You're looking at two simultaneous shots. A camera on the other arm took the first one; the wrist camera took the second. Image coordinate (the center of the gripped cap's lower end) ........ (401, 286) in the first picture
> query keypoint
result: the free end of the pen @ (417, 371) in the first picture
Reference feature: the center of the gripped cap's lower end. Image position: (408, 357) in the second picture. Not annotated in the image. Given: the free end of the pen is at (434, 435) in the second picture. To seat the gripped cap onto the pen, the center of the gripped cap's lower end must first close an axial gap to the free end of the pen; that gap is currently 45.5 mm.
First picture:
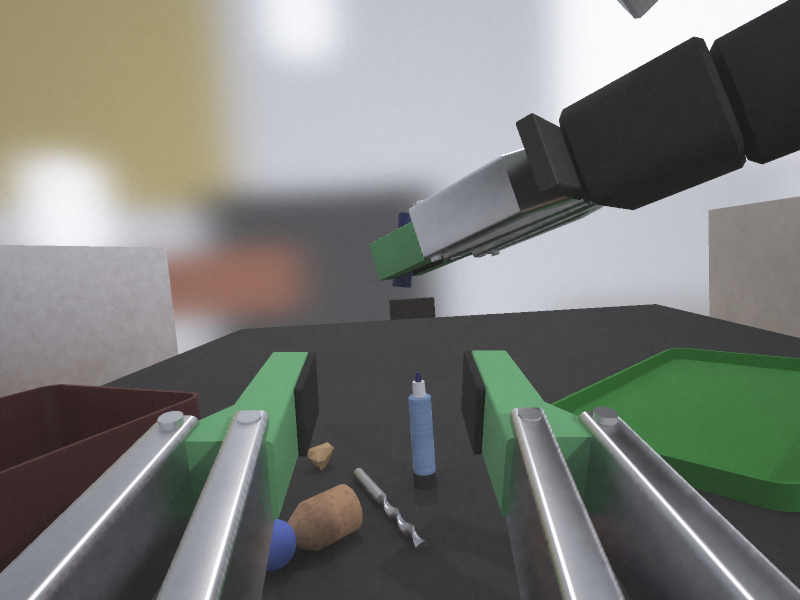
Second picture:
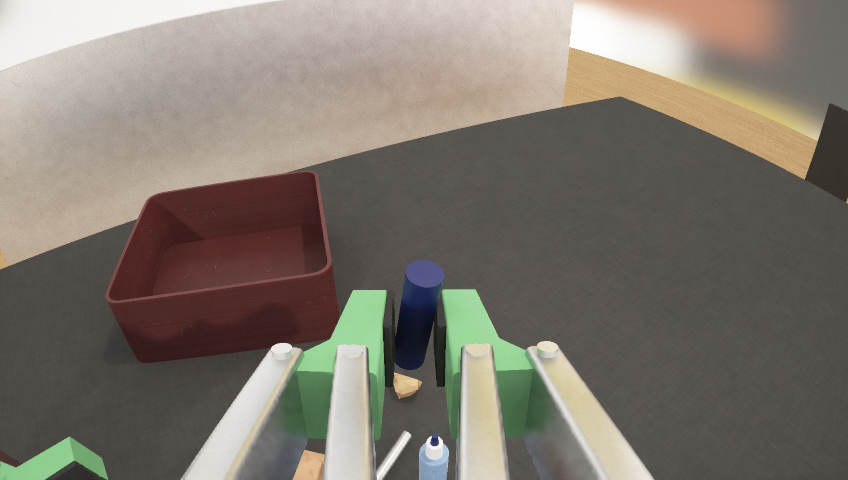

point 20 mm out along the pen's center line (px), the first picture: (415, 334)
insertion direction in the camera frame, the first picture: [0.07, 0.99, 0.10]
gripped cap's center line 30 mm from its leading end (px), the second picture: (421, 290)
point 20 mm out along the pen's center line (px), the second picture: (436, 405)
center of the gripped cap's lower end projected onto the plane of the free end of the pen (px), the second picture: (410, 436)
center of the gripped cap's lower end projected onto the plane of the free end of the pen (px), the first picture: (407, 376)
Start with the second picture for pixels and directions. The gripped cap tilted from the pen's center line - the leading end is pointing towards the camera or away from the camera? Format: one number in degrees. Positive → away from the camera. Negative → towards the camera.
6
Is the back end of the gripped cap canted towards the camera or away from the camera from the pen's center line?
towards
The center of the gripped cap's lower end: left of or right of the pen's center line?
left
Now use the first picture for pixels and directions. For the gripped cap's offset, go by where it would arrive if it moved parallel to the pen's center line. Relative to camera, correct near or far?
Far
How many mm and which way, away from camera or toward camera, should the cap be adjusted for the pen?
7.4 mm away from the camera.
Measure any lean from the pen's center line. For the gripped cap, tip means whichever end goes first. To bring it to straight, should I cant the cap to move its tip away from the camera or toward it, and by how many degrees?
Tip away from the camera, 2°
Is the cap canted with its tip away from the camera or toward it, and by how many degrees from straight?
Tip toward the camera, 2°
